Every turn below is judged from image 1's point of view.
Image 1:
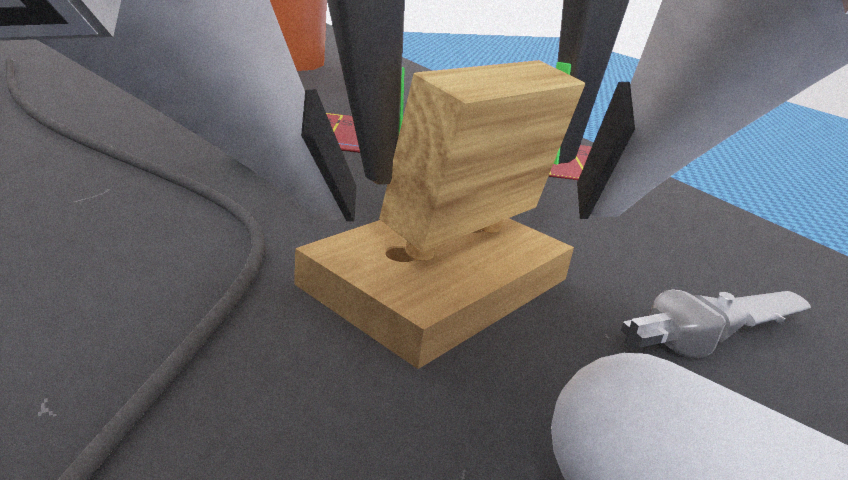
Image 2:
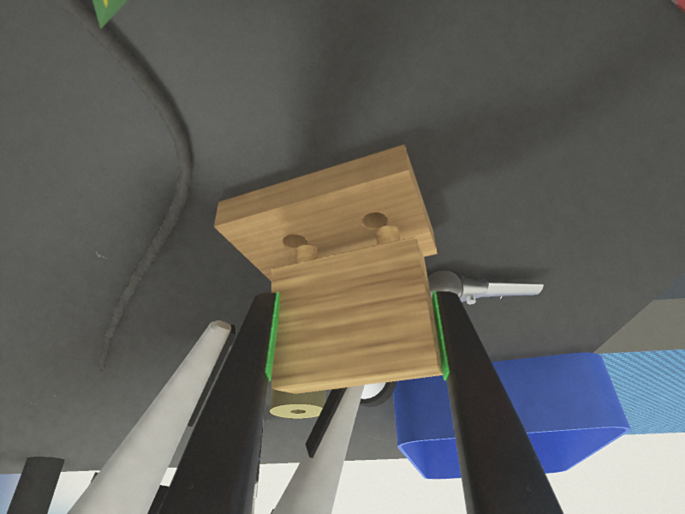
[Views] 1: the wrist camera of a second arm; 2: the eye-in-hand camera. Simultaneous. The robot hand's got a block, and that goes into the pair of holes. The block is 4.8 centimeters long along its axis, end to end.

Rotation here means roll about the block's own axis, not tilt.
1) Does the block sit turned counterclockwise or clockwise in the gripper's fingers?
counterclockwise
